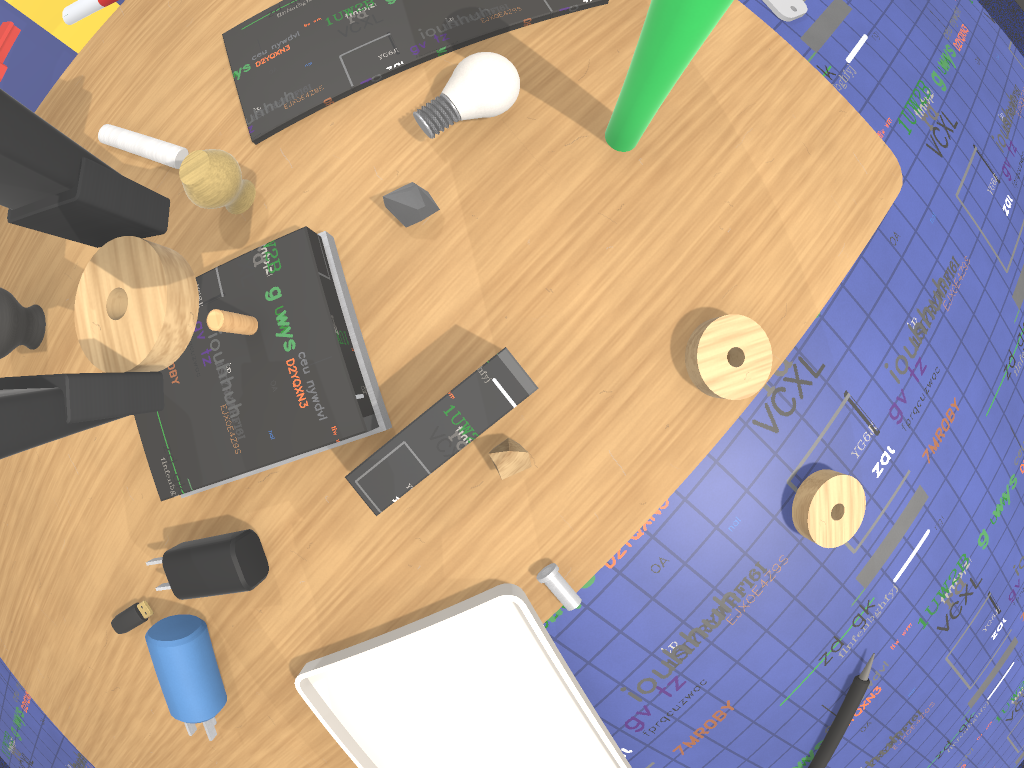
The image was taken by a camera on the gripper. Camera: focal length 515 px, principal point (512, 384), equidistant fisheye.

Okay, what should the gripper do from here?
It's lined up and straight, so slide it straight on.
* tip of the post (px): (213, 319)
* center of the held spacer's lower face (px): (150, 309)
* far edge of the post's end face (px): (207, 318)
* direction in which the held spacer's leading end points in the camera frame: [-0.01, -0.03, 1.00]
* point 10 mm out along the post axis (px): (197, 316)
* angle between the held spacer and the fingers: 0.0°

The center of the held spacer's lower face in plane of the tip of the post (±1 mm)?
no
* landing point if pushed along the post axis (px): (213, 319)
